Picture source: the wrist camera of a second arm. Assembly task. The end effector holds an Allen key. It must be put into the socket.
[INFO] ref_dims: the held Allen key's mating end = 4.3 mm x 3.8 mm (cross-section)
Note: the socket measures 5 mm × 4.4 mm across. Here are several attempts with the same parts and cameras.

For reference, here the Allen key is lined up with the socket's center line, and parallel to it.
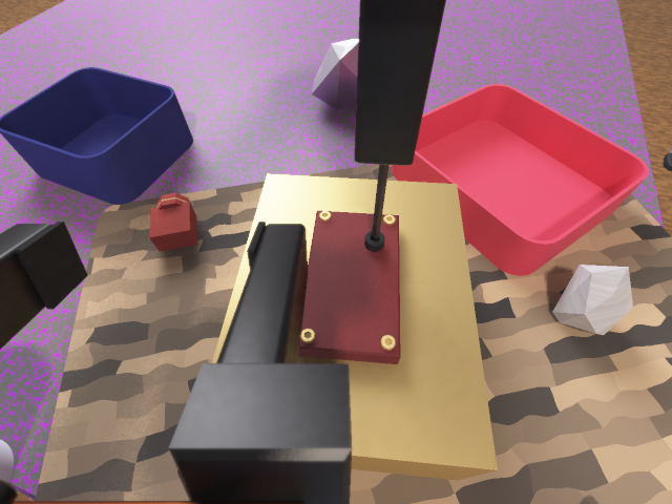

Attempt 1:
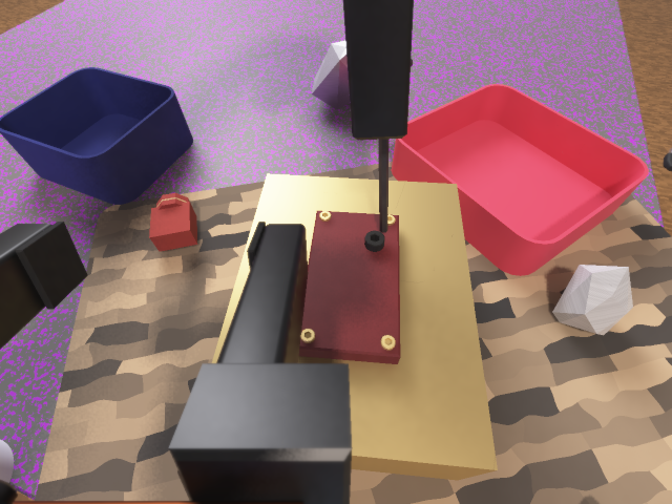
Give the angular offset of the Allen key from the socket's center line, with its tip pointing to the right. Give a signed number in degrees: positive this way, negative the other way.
+6
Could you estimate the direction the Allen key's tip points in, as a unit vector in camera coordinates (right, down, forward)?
[0.10, 0.70, 0.71]

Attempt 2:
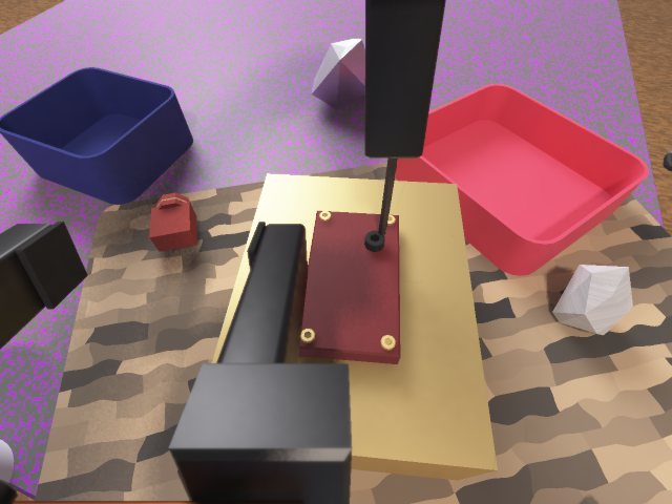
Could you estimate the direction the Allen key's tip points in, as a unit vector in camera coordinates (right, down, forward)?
[0.01, 0.59, 0.81]

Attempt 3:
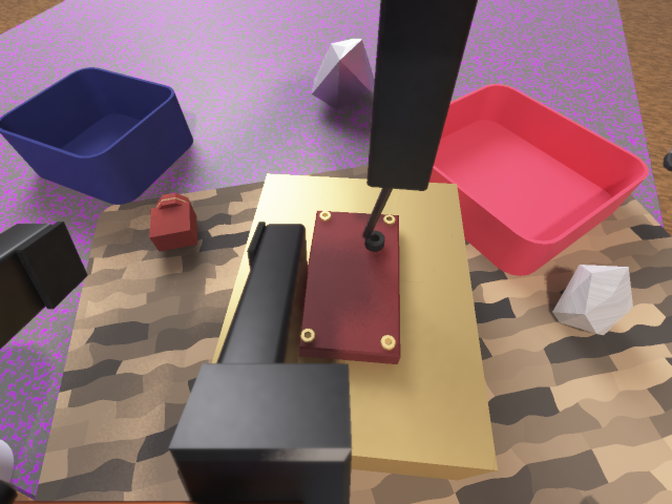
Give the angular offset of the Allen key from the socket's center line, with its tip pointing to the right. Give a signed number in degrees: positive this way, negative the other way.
-10
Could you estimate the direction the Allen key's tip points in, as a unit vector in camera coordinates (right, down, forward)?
[-0.14, 0.43, 0.89]
